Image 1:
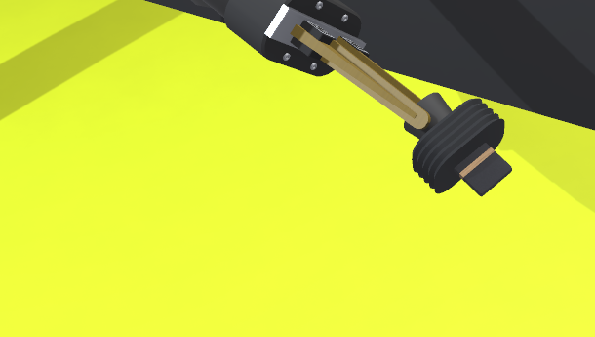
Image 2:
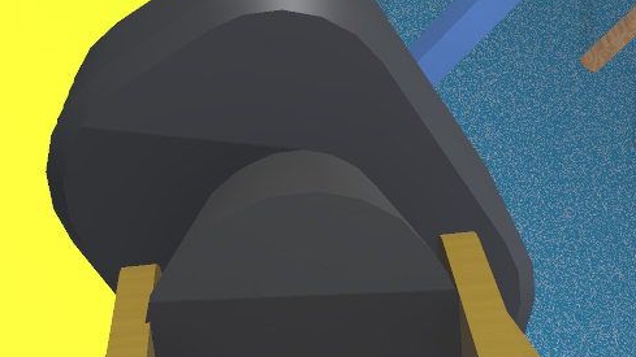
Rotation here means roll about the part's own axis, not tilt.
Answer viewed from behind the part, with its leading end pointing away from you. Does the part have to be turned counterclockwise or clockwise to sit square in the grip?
clockwise
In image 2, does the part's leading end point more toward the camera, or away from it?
away
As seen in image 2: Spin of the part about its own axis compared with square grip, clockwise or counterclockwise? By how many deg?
28° counterclockwise
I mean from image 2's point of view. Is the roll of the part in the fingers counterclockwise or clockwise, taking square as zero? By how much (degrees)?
28° counterclockwise
